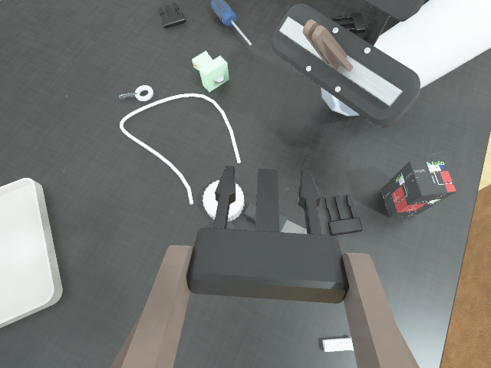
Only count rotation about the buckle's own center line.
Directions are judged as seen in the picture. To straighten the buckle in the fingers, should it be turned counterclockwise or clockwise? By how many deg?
counterclockwise, 2°
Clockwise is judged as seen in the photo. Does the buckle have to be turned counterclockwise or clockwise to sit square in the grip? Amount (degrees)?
counterclockwise, 2°
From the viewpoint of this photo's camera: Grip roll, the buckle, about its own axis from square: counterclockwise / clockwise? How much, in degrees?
clockwise, 2°
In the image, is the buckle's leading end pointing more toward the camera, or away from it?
away
